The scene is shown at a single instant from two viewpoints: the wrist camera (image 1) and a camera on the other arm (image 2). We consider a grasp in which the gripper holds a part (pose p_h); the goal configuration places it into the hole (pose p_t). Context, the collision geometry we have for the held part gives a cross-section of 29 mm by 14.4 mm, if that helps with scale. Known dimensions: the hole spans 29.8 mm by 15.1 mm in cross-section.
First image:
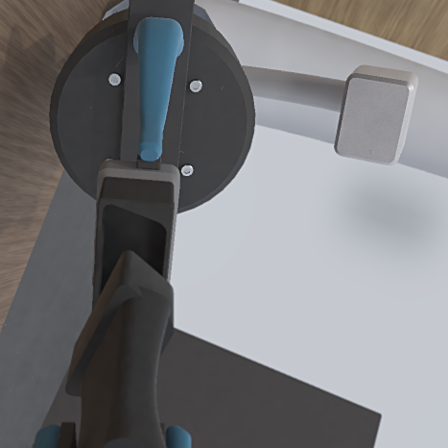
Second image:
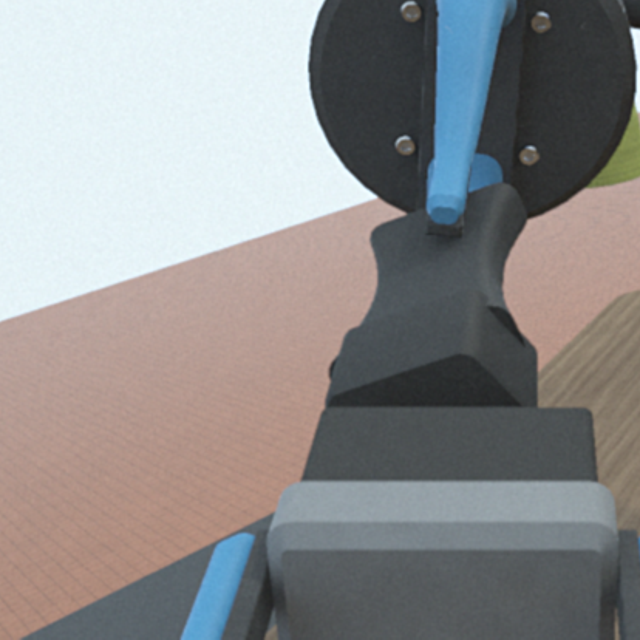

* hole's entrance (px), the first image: (131, 264)
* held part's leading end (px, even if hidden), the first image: (127, 310)
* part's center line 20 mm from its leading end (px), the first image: (121, 364)
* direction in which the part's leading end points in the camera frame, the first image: [0.02, -0.37, 0.93]
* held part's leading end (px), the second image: (417, 416)
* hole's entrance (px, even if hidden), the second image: (458, 466)
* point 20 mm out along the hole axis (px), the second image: (467, 374)
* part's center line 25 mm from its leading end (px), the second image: (433, 318)
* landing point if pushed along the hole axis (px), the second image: (408, 466)
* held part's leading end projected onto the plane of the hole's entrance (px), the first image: (129, 286)

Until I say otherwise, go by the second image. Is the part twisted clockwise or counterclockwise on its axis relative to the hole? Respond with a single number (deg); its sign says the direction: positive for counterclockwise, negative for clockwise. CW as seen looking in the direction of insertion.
-21

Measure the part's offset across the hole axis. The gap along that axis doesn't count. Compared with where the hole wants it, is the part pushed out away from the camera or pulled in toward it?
Pushed out

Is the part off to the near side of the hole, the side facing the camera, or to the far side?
far

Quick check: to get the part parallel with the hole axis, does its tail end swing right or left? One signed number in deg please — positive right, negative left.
0

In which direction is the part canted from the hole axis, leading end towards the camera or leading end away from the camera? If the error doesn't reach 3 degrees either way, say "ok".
ok

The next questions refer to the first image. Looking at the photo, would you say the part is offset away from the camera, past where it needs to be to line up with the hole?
Yes

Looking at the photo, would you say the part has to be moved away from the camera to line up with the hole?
No
